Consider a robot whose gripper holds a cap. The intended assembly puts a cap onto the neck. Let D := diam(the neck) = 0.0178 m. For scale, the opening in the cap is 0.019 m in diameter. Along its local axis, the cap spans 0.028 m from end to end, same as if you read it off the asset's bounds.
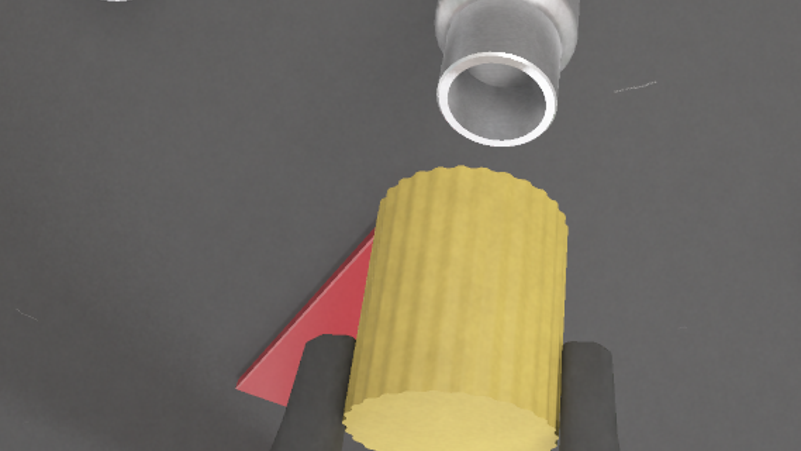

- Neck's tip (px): (496, 103)
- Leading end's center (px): (473, 226)
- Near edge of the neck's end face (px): (503, 54)
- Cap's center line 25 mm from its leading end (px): (454, 406)
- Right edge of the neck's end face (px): (556, 113)
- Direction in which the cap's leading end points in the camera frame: [0.05, -0.88, 0.47]
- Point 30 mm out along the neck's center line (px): (475, 263)
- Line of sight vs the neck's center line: 42°
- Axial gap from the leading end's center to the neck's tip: 0.0254 m
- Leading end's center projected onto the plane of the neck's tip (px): (491, 93)
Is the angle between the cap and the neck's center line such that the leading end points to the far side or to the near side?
Near side
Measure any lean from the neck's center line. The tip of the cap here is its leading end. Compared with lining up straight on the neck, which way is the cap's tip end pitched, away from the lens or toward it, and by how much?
Toward the lens, 6°
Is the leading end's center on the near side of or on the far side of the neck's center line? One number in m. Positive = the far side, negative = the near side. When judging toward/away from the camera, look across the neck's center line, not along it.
-0.0018
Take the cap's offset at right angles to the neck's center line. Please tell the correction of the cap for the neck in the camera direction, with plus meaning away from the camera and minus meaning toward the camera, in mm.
+1.8 mm
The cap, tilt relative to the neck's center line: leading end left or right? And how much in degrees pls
Left, 1°
